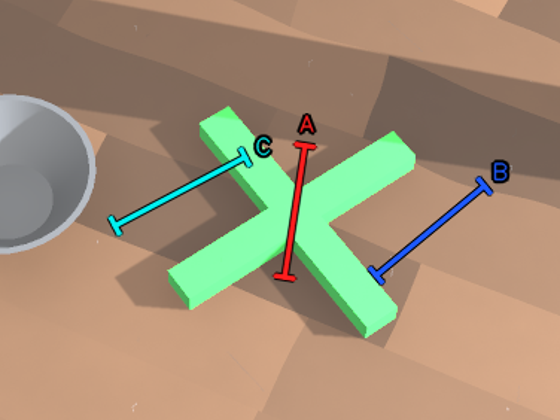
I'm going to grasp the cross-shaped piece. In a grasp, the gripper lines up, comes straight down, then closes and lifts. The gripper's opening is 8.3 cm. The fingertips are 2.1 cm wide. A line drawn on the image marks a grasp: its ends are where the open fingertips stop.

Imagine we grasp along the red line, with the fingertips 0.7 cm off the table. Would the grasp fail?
No
